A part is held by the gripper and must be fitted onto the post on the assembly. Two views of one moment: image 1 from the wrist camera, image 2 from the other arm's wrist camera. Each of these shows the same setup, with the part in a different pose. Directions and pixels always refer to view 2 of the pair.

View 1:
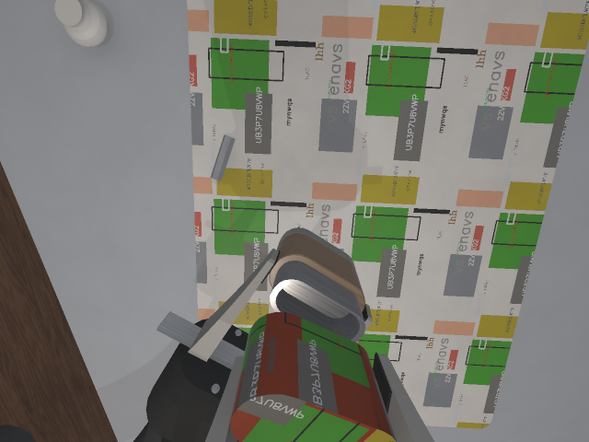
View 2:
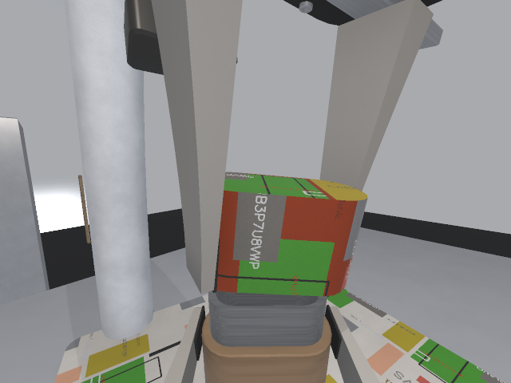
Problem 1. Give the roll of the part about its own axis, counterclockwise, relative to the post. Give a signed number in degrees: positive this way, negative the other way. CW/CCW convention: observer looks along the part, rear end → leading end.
2

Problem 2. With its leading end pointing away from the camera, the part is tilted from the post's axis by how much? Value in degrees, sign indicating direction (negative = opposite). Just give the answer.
0

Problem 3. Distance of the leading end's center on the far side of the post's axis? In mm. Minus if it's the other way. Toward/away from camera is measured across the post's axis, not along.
-7.4

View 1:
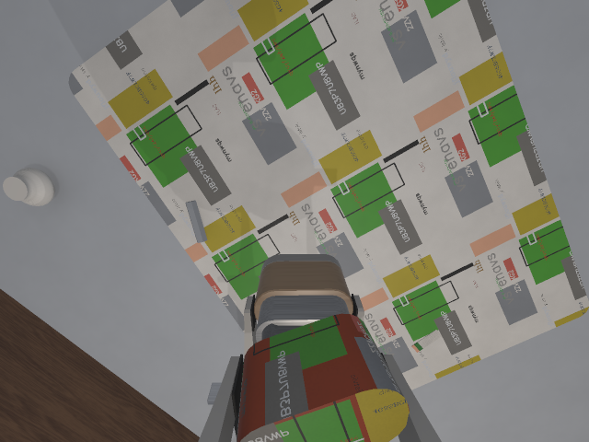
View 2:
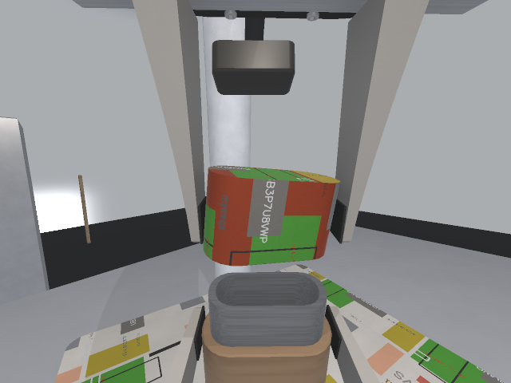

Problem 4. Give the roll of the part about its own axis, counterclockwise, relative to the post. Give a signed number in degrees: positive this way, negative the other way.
17

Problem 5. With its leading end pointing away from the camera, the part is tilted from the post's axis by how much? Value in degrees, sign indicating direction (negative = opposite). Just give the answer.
-2

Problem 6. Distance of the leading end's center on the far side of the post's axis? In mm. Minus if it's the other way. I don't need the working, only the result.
8.3

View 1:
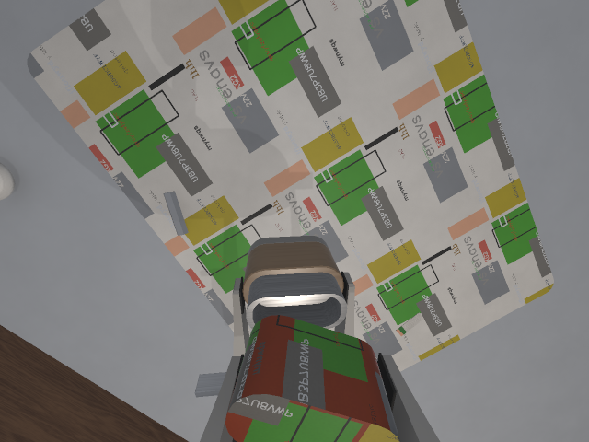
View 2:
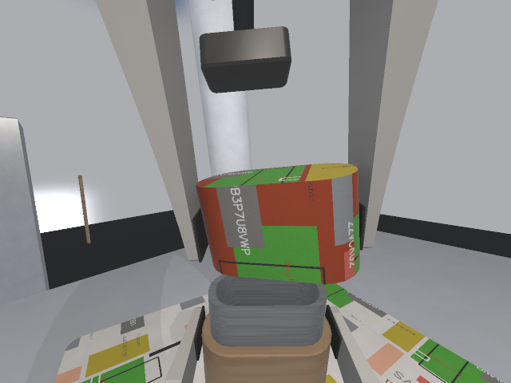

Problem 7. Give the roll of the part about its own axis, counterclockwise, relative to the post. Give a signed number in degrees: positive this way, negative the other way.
-19

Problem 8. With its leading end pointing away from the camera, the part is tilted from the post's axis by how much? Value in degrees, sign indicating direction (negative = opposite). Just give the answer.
0

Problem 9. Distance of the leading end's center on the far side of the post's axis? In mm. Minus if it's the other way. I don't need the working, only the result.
-3.7

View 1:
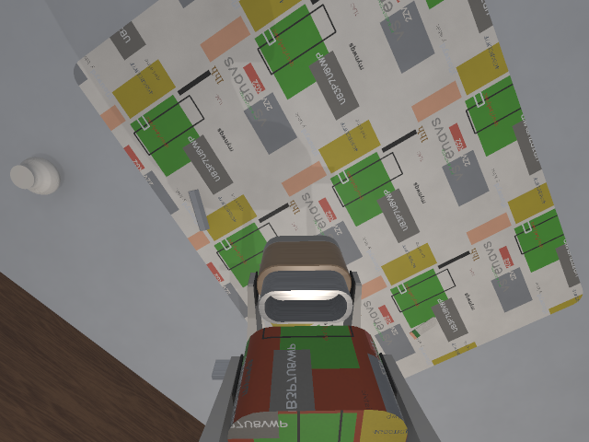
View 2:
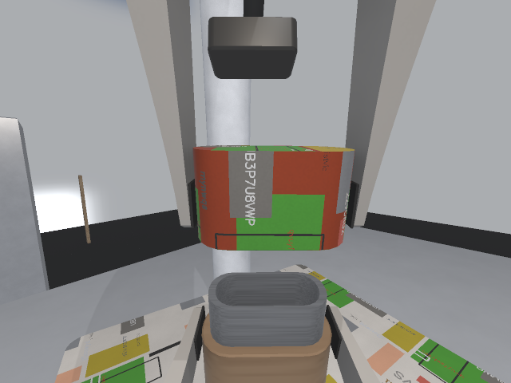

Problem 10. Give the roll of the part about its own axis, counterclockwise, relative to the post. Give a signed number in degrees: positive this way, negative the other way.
0

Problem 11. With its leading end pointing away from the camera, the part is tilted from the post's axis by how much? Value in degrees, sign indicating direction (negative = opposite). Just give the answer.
0

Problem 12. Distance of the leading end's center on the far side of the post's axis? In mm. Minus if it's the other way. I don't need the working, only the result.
-0.2

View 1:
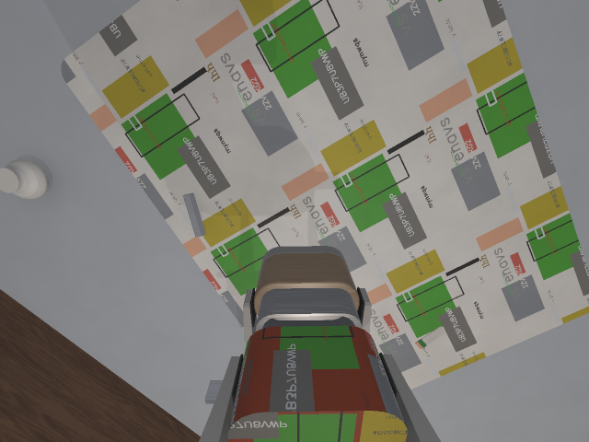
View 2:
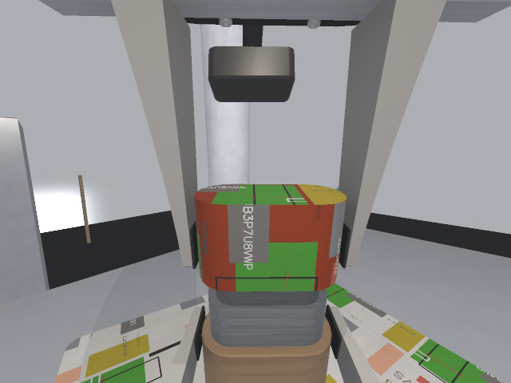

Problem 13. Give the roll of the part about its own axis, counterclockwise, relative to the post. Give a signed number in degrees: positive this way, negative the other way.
0

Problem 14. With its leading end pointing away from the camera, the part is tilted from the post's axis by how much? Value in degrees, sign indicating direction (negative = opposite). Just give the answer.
0

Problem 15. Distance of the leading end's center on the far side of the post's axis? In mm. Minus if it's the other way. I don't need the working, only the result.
0.0
